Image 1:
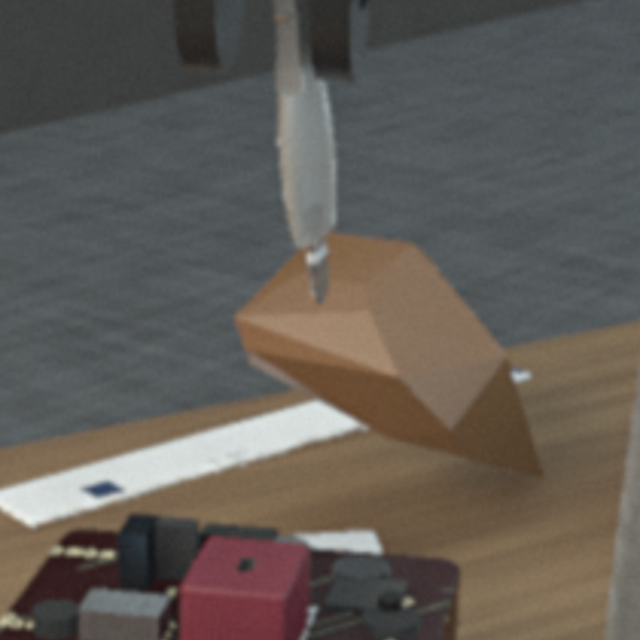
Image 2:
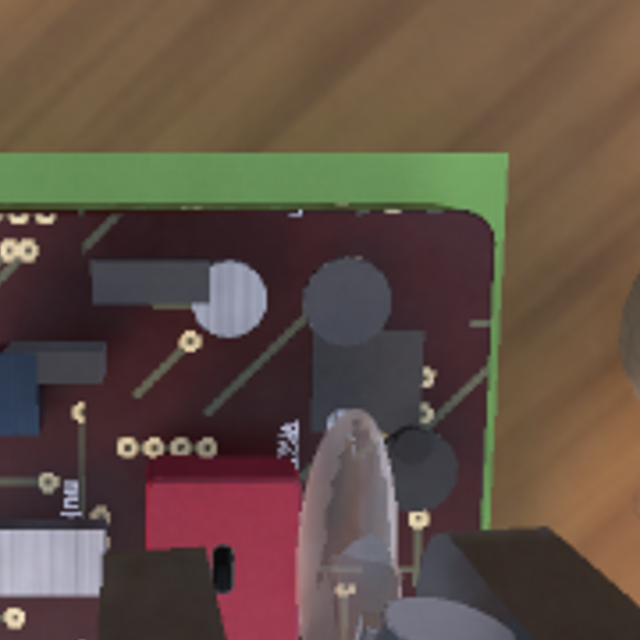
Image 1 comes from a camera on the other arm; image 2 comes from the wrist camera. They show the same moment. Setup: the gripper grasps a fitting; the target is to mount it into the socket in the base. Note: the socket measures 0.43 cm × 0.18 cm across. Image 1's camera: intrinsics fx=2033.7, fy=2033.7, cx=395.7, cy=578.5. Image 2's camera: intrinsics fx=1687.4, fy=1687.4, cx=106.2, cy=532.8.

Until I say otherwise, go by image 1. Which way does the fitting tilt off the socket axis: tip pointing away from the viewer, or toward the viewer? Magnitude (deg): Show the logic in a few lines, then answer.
If it were straight, the fitting would be seen about 72° from end-on
It's seen about 63° from end-on
Its tail end leans 72 - 63 = 9° toward the viewer, so its tip points away from the viewer
Final answer: 9 deg away
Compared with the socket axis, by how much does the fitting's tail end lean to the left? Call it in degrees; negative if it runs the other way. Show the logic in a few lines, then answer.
Tip at [321, 301]
30 mm back along its center line: [299, 75]
If it were straight, that would be at [323, 63]
The difference has a component of 24.2 px to the left
At about 8.35 px/mm, that's 24.2 / 8.35 = 2.9 mm
Its tail end leans asin(2.9 / 30) = 6° that way, so its tip points to the right
Final answer: 6
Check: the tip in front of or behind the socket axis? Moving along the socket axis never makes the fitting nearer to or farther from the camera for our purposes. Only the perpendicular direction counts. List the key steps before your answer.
Image 1: tip at [321, 301], socket at [246, 564]
Image 2: tip at [334, 426], socket at [223, 569]
Let g be the gap along the axis, d the offset away from image 1's camera, and s the offset to the right in image 1
s ≈ 9.6 mm
In image 1 it looks 33.4 mm out along the axis: 0.91 g + 0.42 d - 0.01 s = 33.4
In image 2 it looks -8.5 mm out along the axis: 0.25 g - 0.97 d - 0.05 s = -8.5
Solving: g = 29.5 mm, d = 15.9 mm
Final answer: Behind
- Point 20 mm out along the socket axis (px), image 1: [244, 416]
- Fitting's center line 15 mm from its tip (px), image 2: [342, 511]
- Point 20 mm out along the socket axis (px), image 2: [232, 634]
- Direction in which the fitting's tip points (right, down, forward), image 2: [0.09, -0.39, 0.91]
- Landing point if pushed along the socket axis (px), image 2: [300, 369]
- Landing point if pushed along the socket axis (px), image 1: [320, 514]
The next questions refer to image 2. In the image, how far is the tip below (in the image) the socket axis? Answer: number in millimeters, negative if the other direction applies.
-17.4
